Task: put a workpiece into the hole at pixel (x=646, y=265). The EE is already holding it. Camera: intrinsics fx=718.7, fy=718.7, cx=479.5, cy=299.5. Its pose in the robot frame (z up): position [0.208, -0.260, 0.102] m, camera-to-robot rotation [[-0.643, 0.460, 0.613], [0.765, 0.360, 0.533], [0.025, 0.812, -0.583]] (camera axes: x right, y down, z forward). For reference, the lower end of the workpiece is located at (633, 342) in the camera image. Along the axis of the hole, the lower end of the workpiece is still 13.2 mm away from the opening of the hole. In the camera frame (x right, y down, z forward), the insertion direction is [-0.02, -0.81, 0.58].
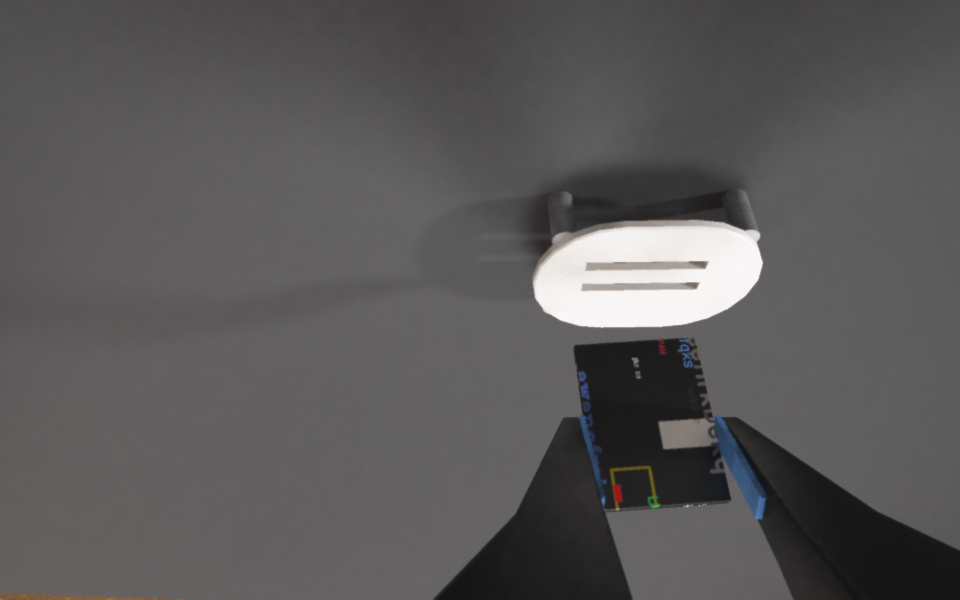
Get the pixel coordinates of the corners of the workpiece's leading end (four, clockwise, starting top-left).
(574, 344), (694, 336), (691, 340), (573, 348)
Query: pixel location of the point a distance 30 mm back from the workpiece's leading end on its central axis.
(661, 496)
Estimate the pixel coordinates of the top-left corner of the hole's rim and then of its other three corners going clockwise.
(586, 262), (709, 260), (705, 269), (584, 270)
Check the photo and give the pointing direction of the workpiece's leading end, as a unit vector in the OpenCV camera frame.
[-0.07, -0.89, 0.44]
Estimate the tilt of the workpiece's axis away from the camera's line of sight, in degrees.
69°
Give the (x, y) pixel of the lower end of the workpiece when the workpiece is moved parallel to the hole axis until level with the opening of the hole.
(624, 289)
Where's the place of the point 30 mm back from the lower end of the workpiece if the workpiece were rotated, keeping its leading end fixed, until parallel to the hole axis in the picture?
(659, 488)
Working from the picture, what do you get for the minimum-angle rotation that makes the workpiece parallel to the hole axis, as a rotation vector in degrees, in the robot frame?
[8, -5, 0]
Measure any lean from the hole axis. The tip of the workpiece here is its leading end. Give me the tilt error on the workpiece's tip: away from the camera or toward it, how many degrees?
Toward the camera, 10°
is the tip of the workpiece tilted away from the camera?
no
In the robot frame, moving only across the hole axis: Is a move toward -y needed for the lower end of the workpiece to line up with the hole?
yes
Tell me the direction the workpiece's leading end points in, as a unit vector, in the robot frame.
[-0.09, -0.14, -0.99]
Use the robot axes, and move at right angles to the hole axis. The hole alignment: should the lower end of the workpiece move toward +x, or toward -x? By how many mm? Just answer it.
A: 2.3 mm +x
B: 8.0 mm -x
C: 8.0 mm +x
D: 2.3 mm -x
B
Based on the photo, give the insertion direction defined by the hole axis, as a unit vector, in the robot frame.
[0.00, 0.00, -1.00]
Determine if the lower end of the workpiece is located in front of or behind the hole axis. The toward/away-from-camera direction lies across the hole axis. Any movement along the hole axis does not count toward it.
behind
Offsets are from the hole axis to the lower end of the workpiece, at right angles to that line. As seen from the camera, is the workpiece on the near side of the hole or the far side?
far
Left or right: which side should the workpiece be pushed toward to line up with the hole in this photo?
right
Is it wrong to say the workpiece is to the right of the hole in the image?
Yes
